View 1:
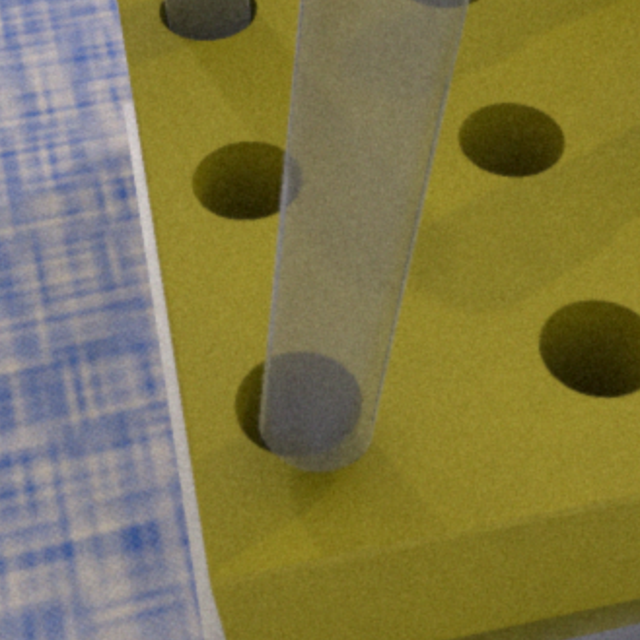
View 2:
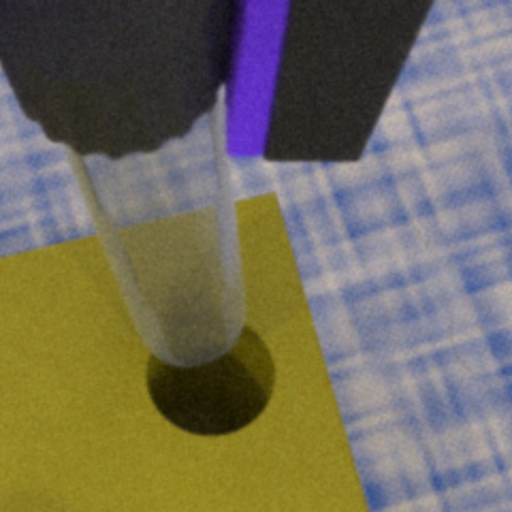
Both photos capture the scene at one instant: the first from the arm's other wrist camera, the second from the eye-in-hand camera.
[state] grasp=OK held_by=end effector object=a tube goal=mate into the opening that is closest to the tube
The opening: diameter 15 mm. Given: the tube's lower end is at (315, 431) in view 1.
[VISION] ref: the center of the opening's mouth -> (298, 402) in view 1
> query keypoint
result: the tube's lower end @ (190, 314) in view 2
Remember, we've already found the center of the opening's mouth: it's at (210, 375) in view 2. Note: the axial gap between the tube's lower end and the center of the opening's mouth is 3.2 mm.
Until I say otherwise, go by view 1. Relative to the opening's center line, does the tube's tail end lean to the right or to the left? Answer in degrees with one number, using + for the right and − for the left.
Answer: 9

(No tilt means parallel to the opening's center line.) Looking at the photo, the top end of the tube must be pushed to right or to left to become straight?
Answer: left

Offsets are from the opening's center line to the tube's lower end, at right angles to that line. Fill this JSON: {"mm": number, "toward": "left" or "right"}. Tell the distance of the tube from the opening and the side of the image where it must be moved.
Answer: {"mm": 1.6, "toward": "left"}

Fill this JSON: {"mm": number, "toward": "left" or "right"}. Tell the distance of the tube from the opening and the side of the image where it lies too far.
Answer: {"mm": 1.6, "toward": "right"}

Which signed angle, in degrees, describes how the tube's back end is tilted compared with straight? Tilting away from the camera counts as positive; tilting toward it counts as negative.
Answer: +7°

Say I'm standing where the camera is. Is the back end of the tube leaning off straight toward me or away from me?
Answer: Away

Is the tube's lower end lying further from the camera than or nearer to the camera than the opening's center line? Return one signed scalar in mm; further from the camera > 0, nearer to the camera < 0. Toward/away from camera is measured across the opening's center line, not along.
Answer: -6.2

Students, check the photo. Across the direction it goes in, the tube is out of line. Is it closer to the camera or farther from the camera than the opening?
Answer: Closer
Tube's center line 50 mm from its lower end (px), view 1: (381, 20)
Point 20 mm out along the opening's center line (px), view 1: (288, 293)
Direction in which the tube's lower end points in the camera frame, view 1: [-0.15, 0.64, 0.75]
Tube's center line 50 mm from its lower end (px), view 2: (135, 98)
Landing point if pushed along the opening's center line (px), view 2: (189, 326)
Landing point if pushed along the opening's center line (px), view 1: (316, 446)

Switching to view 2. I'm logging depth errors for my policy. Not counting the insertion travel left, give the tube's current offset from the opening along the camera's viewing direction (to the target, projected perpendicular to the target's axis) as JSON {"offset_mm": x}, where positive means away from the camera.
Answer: {"offset_mm": 5.6}

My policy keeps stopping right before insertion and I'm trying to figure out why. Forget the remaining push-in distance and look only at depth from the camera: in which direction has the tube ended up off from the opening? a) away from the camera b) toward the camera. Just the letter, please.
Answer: a
